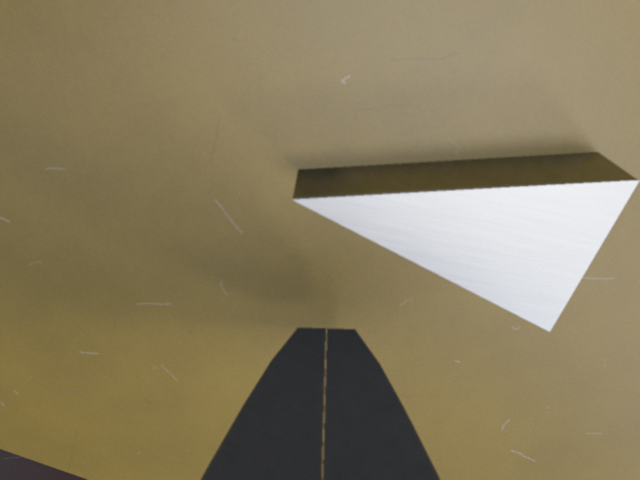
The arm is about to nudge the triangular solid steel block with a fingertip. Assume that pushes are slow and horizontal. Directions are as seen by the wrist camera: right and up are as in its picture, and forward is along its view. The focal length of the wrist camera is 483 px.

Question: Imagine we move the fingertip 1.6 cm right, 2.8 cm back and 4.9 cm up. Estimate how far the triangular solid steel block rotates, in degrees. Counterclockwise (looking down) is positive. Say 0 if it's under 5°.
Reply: -47
